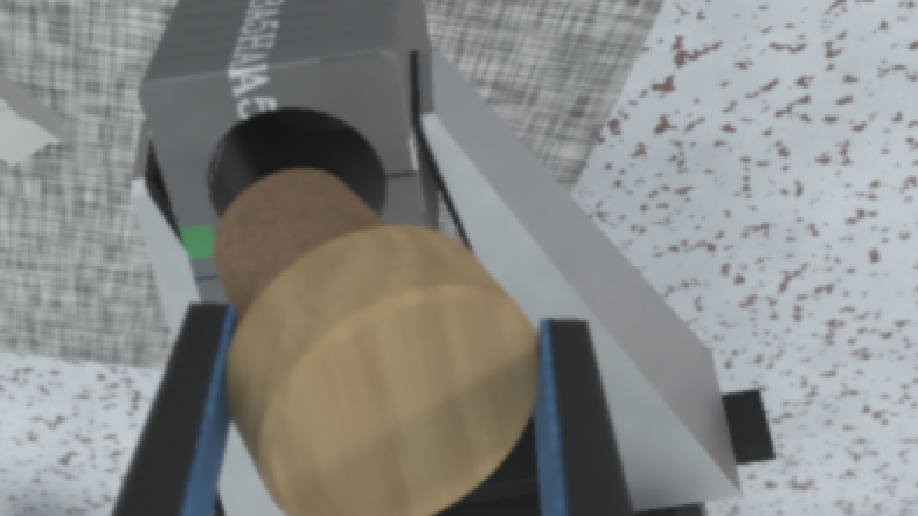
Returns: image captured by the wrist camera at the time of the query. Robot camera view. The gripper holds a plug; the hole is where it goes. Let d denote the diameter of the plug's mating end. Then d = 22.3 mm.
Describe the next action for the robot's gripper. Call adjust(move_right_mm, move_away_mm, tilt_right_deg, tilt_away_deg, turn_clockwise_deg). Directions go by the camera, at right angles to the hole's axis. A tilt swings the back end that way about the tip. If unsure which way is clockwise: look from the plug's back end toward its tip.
adjust(0.0, -0.4, -26, 5, 0)

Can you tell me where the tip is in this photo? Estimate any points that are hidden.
(287, 237)

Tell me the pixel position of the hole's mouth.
(296, 186)

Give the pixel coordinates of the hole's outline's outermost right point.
(385, 202)

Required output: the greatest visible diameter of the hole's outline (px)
181

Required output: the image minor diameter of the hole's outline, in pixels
150

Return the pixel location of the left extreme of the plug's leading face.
(213, 241)

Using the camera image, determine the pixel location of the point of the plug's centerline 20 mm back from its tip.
(352, 334)

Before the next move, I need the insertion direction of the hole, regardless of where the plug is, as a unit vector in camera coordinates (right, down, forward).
[0.06, -0.52, 0.85]

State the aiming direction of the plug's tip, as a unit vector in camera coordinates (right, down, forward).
[-0.39, -0.47, 0.79]

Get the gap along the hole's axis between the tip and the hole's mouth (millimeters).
10.6

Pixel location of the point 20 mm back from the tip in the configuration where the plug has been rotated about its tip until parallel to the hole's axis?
(267, 344)

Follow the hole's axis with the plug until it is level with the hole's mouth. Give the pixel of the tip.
(296, 189)
